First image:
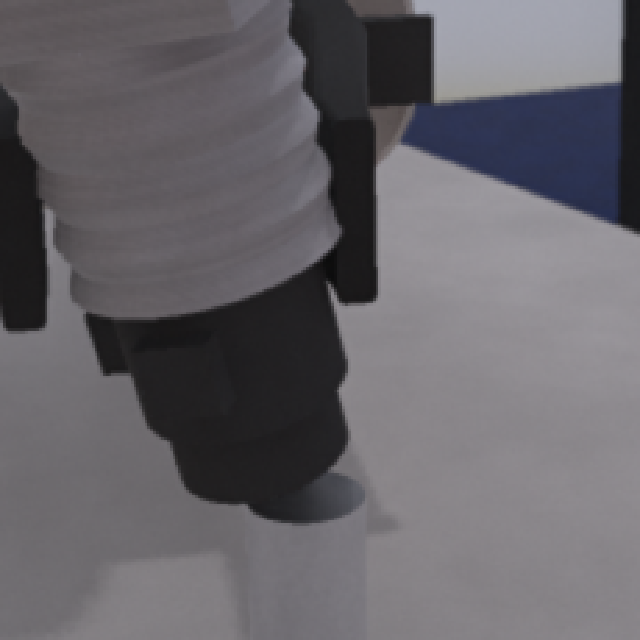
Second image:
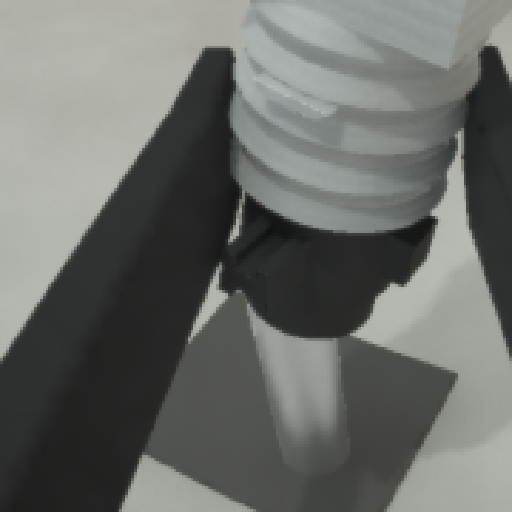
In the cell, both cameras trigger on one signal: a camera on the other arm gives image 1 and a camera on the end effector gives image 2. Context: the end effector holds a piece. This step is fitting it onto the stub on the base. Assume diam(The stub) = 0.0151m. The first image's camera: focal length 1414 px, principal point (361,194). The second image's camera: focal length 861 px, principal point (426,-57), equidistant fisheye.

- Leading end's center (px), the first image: (265,454)
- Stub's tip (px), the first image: (305,495)
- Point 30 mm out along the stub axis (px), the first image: (297,266)
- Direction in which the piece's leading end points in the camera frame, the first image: [0.22, 0.91, 0.36]
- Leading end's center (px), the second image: (309,293)
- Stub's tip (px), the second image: (288,291)
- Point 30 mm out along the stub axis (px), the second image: (269,163)
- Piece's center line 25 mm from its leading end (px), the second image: (332,178)
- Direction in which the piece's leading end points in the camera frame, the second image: [-0.22, 0.91, 0.34]
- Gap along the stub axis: 4 mm
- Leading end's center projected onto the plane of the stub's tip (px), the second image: (311,309)
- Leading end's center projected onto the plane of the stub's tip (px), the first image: (266,485)
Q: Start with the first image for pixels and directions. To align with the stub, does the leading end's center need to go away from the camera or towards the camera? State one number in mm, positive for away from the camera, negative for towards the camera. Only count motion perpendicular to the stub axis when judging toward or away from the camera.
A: -3
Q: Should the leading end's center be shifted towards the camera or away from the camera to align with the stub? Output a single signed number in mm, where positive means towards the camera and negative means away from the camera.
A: 3
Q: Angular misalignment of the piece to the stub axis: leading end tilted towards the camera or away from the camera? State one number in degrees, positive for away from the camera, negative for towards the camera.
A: 7
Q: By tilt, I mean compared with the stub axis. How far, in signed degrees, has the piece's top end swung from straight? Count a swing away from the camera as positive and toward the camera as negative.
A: -7°
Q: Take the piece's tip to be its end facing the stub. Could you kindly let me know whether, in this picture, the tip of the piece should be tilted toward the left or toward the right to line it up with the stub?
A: The tip should be tilted toward the left.
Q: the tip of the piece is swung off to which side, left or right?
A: right
